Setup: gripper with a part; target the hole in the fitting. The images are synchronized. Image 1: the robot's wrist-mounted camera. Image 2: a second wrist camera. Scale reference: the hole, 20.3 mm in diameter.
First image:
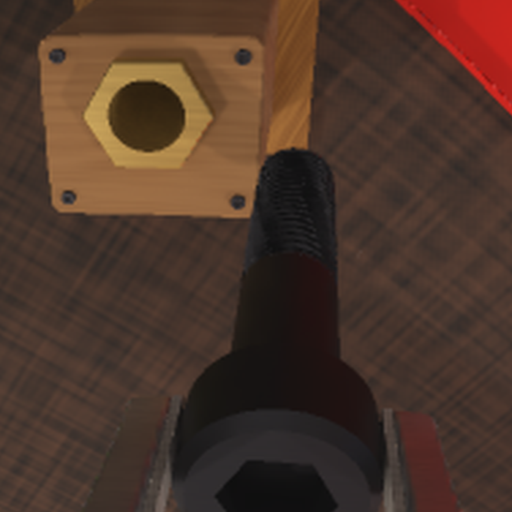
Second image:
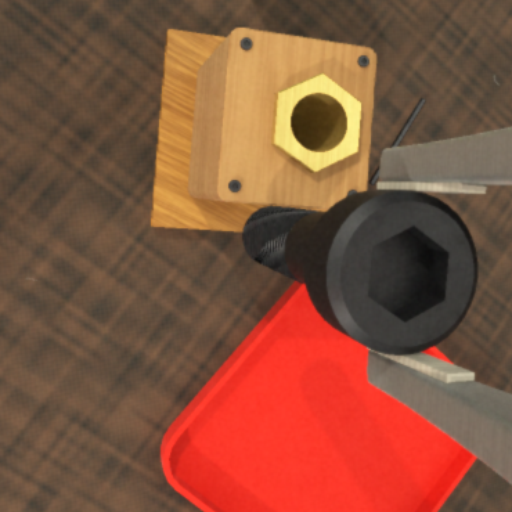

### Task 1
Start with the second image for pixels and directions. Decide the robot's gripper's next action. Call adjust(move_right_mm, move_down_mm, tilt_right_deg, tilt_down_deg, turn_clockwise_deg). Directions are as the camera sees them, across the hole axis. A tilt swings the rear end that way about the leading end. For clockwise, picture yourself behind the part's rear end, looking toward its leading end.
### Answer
adjust(17.8, -37.9, 0, 0, 0)
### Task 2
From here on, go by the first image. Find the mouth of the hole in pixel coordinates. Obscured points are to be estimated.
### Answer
(146, 116)
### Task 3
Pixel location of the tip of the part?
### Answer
(295, 181)
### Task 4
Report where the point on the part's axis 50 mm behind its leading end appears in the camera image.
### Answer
(290, 277)
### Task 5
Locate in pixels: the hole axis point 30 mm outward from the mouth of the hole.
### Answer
(122, 159)
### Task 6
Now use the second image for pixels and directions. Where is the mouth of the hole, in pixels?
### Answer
(319, 122)
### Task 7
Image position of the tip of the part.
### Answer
(271, 235)
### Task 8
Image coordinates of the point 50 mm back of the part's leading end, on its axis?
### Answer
(313, 247)
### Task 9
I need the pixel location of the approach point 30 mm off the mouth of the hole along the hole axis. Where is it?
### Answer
(347, 114)
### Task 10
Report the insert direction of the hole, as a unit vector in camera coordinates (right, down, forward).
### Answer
[-0.35, 0.00, 0.94]
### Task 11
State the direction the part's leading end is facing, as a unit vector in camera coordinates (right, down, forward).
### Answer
[-0.35, 0.00, 0.94]
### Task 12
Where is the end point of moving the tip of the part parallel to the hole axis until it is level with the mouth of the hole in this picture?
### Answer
(268, 234)
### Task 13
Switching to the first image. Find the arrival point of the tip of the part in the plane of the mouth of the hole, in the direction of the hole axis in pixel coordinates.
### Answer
(296, 174)
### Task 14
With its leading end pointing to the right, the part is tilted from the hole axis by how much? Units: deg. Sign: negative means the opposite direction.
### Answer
0
